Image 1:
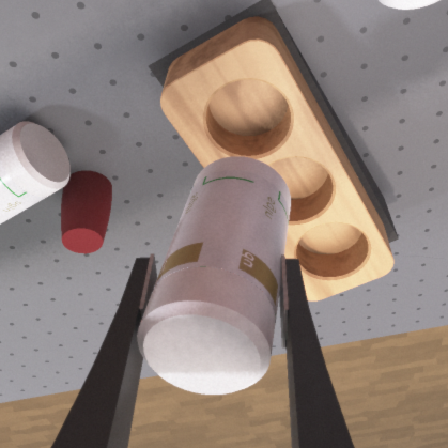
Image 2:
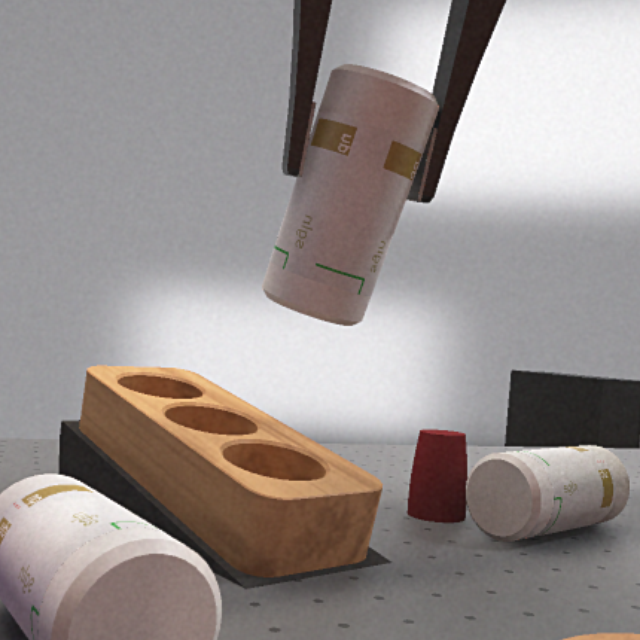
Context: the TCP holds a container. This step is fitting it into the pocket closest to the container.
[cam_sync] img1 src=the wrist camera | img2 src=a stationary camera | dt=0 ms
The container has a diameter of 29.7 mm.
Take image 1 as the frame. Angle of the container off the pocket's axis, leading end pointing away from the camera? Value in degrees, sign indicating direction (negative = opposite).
1
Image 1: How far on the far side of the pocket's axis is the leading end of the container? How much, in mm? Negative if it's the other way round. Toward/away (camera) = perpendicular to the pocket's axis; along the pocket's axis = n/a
2
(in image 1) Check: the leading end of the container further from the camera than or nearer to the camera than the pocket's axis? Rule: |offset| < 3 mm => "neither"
neither
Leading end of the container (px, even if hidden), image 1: (242, 195)
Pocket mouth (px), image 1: (248, 120)
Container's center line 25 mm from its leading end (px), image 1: (229, 247)
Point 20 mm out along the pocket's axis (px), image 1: (248, 149)
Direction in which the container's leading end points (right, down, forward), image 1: [0.14, -0.59, 0.79]
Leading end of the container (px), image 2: (309, 309)
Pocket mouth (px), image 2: (275, 458)
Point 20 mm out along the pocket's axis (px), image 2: (288, 393)
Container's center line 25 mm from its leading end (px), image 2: (339, 223)
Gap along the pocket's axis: 44 mm
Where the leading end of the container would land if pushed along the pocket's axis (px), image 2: (279, 457)
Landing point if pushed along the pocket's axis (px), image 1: (243, 125)
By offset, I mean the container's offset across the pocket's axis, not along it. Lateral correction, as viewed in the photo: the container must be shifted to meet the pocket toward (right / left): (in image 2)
Left
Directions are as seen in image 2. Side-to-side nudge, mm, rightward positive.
-1 mm
